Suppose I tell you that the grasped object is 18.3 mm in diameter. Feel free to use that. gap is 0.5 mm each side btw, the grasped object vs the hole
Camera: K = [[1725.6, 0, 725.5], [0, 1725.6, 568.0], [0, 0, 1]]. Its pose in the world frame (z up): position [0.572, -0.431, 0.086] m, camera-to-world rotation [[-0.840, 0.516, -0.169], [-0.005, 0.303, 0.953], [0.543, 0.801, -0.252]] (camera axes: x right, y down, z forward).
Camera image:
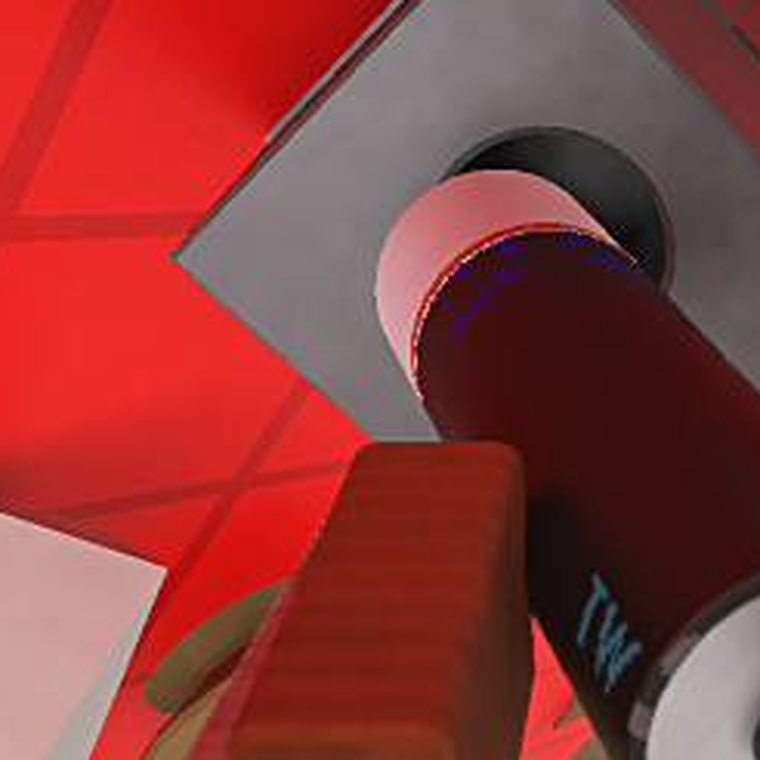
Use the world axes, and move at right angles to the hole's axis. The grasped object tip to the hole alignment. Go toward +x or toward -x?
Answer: -x

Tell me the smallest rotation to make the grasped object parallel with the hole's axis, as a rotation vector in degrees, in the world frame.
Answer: [8, 15, 11]

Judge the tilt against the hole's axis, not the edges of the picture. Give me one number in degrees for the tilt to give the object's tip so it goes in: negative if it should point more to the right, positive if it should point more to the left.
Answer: -19.0°

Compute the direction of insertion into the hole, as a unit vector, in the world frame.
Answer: [-0.40, 0.69, -0.61]

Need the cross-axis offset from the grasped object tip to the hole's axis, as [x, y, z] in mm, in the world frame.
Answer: [-2.8, 0.3, 2.2]
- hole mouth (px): [548, 252]
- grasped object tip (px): [492, 284]
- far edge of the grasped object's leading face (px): [463, 391]
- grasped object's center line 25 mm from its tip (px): [580, 406]
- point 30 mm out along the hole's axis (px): [508, 395]
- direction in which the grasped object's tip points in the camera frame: [-0.34, -0.46, 0.82]
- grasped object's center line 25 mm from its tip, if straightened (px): [447, 412]
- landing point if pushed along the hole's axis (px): [505, 247]
